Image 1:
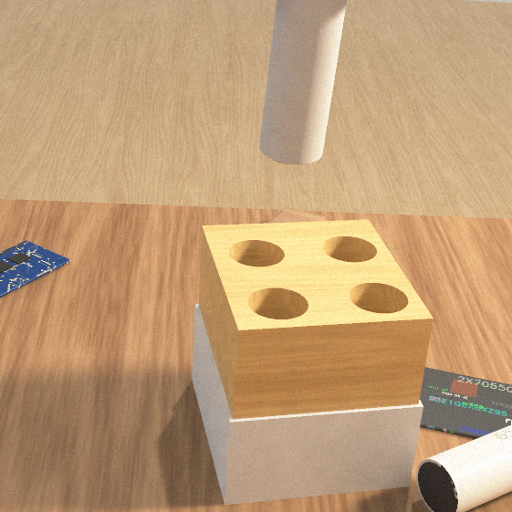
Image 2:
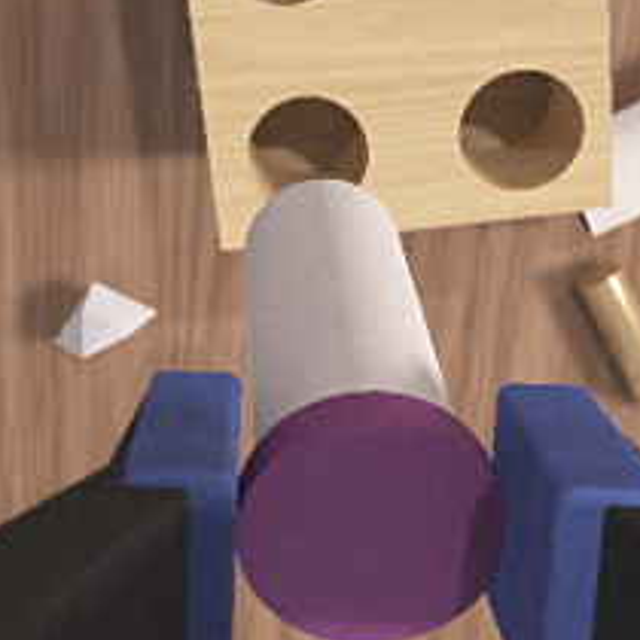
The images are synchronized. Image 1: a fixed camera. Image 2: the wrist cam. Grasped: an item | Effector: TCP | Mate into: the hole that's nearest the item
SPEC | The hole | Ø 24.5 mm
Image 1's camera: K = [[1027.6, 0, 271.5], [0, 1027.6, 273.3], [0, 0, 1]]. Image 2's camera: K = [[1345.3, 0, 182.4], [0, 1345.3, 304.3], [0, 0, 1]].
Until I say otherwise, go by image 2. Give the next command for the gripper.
Tilt the item's rear end 2 degrees to the left and 5 degrees toward the top of the picture, pivoting on its tip. Shift the item 2.2 mm toward the bottom of the picture. Then push it straight in.
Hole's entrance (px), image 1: (278, 303)
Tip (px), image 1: (290, 151)
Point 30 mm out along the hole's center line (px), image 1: (283, 236)
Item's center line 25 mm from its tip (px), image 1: (299, 89)
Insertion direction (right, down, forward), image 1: [-0.07, 0.87, 0.49]
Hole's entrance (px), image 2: (307, 156)
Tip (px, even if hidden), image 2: (320, 248)
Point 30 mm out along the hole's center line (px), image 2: (312, 198)
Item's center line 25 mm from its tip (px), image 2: (333, 320)
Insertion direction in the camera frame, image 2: [0.06, -0.36, 0.93]
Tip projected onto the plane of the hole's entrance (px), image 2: (308, 145)
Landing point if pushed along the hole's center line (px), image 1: (278, 300)
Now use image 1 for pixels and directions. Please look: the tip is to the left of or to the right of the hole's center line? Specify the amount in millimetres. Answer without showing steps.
0.1 mm left
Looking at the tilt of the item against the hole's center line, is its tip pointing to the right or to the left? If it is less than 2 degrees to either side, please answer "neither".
Left
